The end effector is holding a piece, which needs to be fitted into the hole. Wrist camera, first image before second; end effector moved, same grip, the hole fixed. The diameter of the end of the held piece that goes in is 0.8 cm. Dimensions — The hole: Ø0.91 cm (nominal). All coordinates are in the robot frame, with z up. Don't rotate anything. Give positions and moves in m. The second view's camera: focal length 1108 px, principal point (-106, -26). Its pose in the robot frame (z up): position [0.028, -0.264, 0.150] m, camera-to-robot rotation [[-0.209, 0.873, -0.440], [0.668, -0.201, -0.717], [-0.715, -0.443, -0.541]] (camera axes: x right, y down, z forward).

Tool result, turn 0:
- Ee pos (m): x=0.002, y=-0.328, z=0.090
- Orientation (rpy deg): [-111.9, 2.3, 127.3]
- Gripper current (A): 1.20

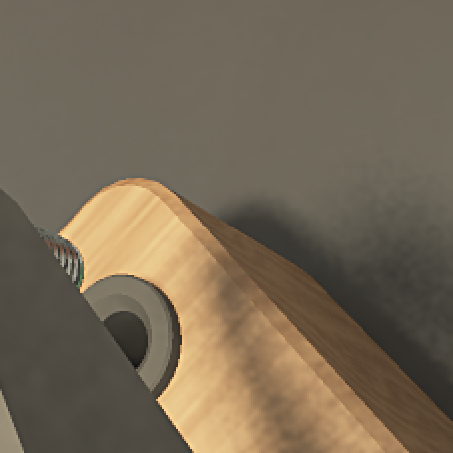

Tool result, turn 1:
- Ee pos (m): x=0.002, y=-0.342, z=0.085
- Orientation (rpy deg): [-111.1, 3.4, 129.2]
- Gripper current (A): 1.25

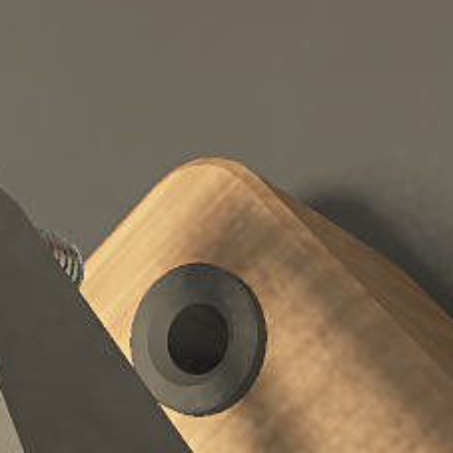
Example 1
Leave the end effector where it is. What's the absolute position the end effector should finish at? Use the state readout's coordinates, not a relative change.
x=0.002, y=-0.342, z=0.085
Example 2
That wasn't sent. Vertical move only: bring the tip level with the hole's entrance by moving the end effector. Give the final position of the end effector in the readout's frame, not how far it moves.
x=0.002, y=-0.342, z=0.053
